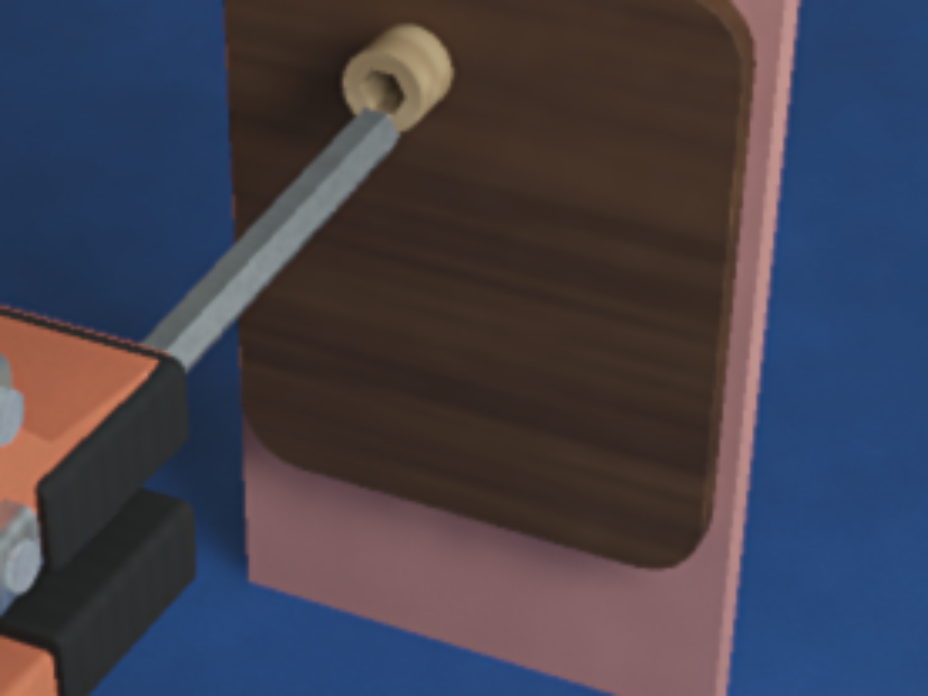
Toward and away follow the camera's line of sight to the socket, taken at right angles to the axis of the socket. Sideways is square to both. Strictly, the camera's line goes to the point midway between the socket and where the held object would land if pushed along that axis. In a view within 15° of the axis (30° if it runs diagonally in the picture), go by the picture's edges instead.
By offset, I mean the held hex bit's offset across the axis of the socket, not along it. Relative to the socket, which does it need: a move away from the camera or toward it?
away

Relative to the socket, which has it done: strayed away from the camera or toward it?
toward

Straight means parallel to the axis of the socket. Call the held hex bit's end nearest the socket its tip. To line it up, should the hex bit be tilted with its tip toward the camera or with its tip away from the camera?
Tilt it 11.7° with its tip away from the camera.

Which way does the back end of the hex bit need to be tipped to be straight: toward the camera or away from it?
The back end needs to be tipped toward the camera.

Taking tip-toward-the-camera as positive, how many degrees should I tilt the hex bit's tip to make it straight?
-11.7 degrees

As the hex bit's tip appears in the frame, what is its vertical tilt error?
Tip tilted up

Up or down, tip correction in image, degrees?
Down 3.2°

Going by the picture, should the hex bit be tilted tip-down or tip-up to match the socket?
tip-down
